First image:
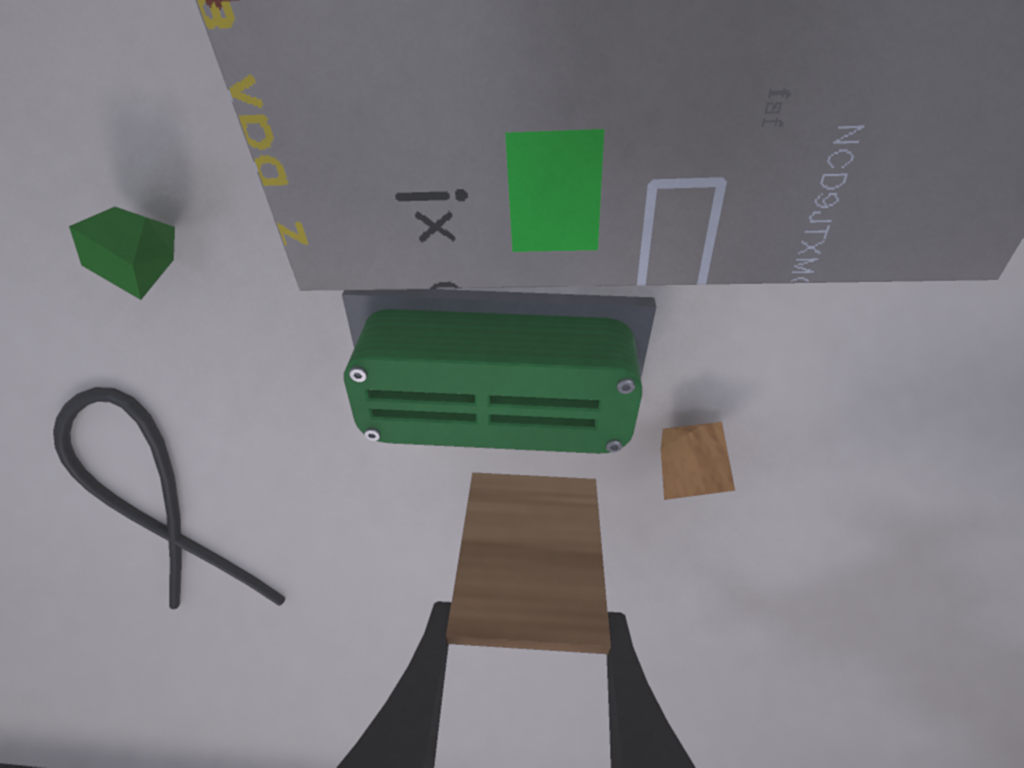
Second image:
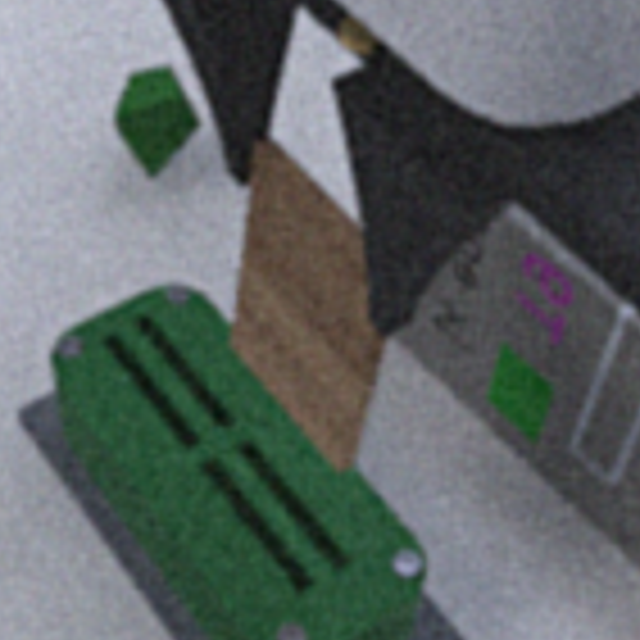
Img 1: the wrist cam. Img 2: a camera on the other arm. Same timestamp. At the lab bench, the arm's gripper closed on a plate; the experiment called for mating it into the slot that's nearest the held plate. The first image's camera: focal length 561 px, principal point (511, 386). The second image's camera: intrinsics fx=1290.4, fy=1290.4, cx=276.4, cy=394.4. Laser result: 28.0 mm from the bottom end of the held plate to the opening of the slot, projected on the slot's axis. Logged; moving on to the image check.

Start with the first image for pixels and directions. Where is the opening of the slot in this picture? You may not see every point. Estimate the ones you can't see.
(544, 403)
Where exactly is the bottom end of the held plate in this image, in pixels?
(533, 479)
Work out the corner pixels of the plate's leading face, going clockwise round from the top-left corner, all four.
(472, 471), (596, 478), (594, 486), (472, 480)
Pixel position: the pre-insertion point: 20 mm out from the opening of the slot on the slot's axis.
(542, 455)
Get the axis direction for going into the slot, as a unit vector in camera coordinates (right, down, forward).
[0.06, -0.67, 0.74]
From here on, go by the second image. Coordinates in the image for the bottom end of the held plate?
(290, 403)
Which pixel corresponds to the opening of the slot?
(292, 501)
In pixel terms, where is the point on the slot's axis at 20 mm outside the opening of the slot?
(296, 439)
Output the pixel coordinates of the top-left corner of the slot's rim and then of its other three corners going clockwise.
(235, 445), (250, 436), (352, 560), (336, 570)
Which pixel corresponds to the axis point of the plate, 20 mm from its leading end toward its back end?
(305, 321)
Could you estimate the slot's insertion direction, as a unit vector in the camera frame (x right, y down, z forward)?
[-0.03, 0.59, 0.80]
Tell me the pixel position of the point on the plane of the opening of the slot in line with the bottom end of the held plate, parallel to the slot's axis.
(284, 493)
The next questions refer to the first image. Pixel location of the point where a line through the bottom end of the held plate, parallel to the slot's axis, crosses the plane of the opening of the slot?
(536, 403)
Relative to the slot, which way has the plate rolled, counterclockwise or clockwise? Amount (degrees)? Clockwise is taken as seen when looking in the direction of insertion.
0°
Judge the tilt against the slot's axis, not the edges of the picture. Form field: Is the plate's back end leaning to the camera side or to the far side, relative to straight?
The back end leans 6° to the camera side.
